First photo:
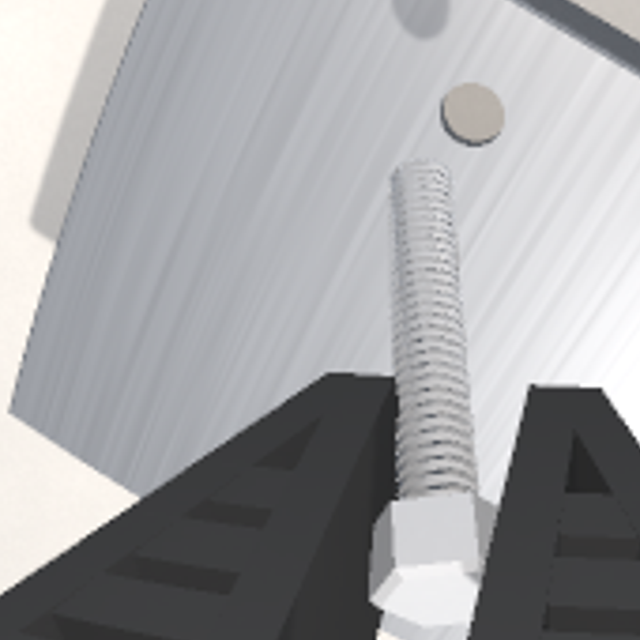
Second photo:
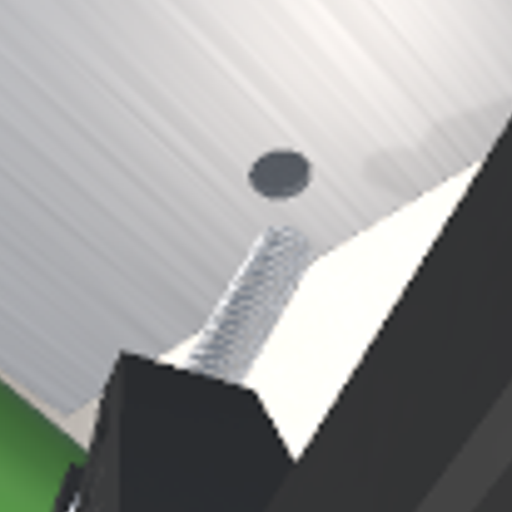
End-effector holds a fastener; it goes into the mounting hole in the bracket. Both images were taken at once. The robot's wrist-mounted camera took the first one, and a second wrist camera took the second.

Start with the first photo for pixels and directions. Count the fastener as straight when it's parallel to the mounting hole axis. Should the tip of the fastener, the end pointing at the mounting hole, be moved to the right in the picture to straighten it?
Yes

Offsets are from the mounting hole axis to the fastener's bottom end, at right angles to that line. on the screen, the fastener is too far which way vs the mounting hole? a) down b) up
a

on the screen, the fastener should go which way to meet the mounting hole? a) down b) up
b

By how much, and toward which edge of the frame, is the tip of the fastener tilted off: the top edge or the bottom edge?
23° toward the top edge

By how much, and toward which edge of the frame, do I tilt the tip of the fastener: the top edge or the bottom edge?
23° toward the bottom edge

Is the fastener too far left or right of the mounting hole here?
left

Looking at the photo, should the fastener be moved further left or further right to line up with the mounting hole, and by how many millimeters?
Further right, 1.6 mm
